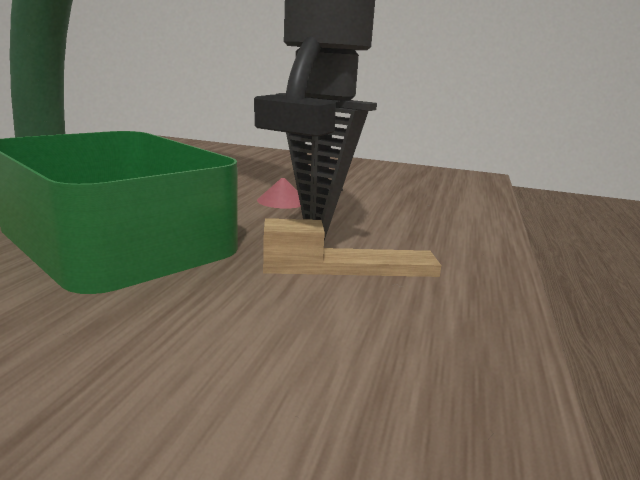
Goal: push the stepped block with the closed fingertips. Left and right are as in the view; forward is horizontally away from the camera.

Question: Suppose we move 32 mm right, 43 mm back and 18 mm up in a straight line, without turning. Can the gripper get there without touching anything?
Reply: No
